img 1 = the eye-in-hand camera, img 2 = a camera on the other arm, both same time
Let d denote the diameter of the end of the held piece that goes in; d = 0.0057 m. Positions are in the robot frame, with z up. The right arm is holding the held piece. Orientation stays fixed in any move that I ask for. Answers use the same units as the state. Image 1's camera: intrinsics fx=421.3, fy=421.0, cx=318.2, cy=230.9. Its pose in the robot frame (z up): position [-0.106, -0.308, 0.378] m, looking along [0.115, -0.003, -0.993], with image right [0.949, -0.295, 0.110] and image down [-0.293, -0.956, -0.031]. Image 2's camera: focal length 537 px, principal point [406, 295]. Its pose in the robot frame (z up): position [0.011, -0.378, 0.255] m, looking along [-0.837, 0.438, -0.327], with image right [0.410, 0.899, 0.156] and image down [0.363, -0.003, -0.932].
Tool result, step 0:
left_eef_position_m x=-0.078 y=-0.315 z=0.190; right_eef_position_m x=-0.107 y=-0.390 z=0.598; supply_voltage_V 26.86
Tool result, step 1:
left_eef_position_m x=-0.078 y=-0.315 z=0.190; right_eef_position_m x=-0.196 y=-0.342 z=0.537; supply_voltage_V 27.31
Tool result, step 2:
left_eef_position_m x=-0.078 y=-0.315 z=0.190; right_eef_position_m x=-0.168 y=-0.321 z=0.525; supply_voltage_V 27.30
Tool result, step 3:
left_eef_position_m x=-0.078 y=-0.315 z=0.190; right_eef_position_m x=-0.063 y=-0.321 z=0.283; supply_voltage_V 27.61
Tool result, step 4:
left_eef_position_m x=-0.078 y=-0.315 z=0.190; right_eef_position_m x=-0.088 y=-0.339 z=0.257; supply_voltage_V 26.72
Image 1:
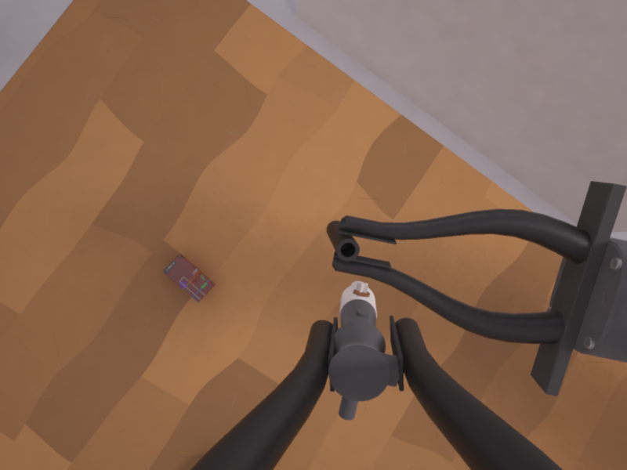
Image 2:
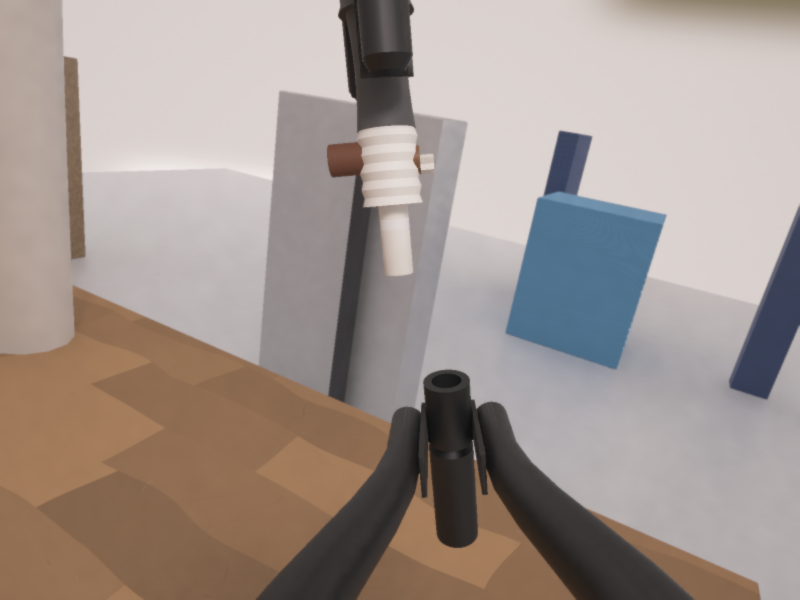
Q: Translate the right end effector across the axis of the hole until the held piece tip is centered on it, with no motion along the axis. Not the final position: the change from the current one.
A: x=0.002 y=0.007 z=0.002
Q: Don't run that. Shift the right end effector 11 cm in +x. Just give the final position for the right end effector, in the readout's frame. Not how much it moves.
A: x=0.022 y=-0.339 z=0.257
